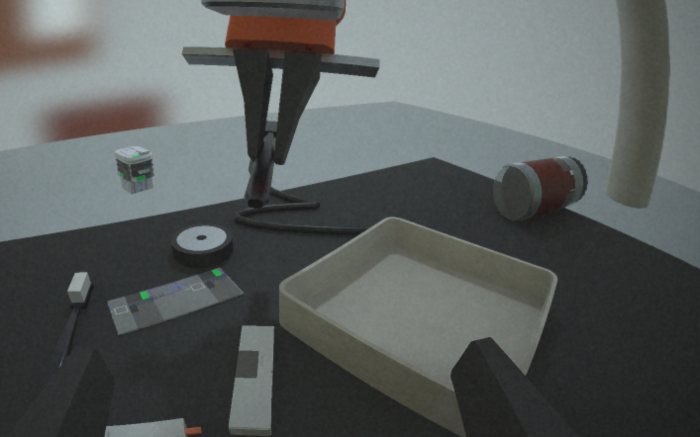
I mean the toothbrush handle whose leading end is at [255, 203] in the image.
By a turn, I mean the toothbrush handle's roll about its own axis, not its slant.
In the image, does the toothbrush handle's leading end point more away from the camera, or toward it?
toward
